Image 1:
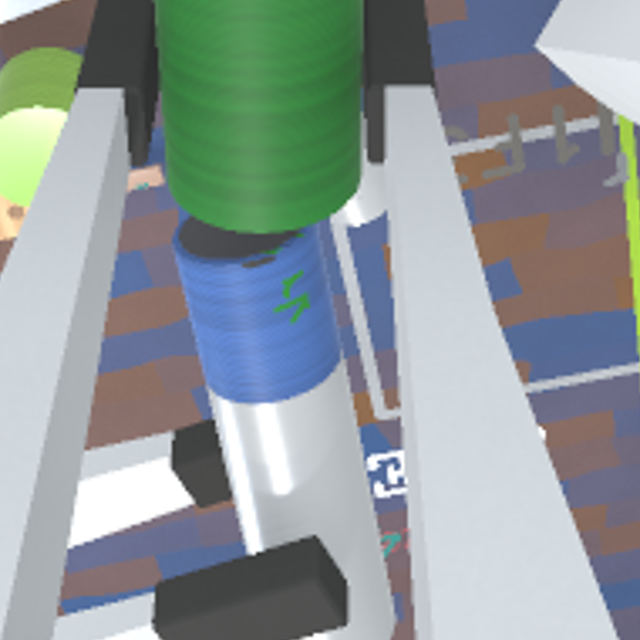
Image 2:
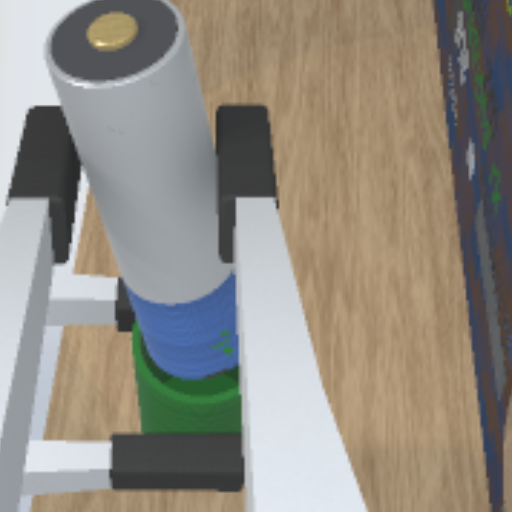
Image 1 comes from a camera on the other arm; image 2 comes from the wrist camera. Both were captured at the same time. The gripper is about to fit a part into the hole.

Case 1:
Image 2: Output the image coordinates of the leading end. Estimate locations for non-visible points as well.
(201, 333)
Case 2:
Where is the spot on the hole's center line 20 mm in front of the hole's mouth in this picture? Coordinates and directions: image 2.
(200, 283)
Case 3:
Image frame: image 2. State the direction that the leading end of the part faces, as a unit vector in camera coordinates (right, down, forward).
[0.19, 0.69, 0.70]
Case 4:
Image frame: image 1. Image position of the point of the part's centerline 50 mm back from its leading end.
(313, 542)
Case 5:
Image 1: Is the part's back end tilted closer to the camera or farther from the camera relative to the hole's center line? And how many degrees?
closer, 10.3°
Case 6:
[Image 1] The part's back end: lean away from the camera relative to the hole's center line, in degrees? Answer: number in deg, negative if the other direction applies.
-10.3
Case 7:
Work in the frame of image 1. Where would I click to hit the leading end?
(242, 223)
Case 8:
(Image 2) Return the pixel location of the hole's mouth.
(201, 338)
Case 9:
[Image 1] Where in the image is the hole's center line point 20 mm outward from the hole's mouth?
(268, 297)
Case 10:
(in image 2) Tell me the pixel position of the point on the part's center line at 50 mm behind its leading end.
(138, 119)
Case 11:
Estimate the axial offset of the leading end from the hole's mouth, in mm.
8.0 mm
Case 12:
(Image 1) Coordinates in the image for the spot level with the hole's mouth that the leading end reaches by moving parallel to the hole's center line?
(240, 171)
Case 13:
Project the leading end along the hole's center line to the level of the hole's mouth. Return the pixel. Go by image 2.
(201, 354)
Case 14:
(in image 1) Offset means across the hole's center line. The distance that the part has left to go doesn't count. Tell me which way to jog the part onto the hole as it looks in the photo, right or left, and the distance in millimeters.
Right, 2.9 millimeters
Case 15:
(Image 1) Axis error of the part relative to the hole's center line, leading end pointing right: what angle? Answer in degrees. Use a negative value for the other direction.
-9.1
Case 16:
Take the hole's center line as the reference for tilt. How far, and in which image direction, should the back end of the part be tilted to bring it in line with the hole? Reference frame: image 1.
9.1° to the left
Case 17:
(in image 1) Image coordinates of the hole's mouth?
(264, 171)
